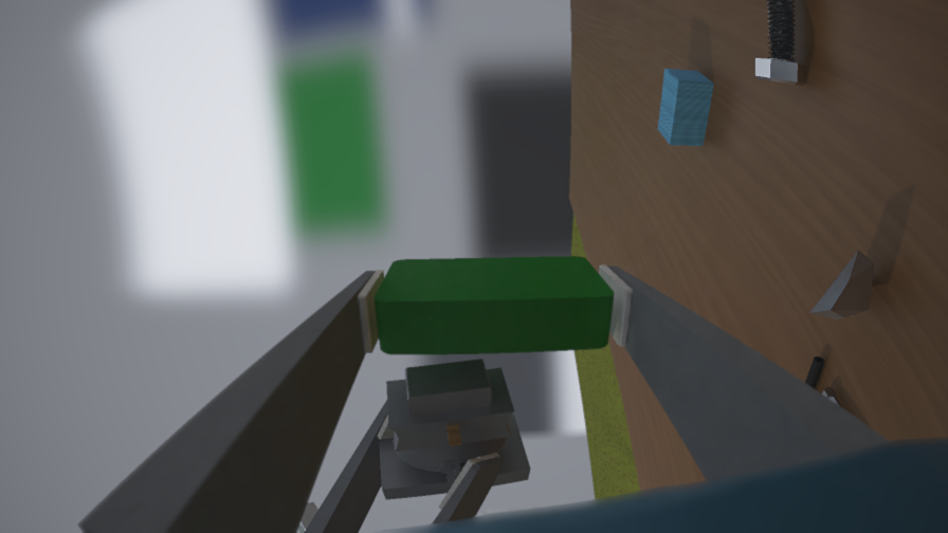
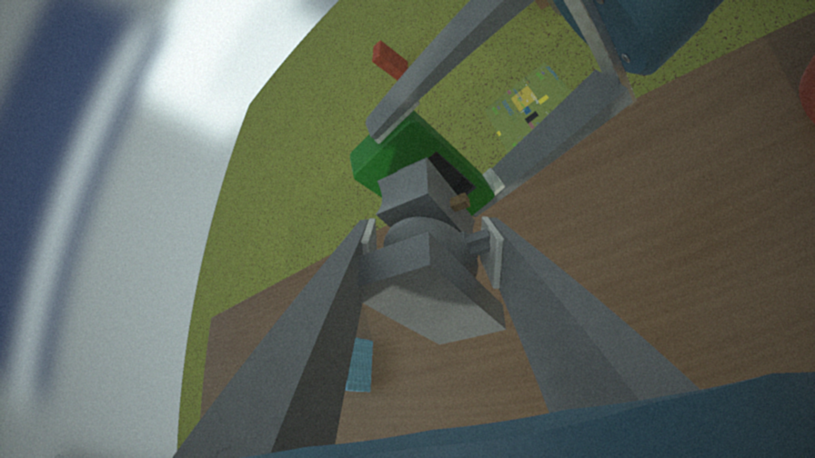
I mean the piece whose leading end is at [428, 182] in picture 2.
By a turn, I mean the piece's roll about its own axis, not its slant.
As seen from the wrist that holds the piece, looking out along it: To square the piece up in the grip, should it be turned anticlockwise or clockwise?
Clockwise
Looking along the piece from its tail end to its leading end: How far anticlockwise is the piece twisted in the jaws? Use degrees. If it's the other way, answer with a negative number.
31
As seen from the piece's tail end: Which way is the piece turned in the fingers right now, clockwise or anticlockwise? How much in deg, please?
31 degrees anticlockwise
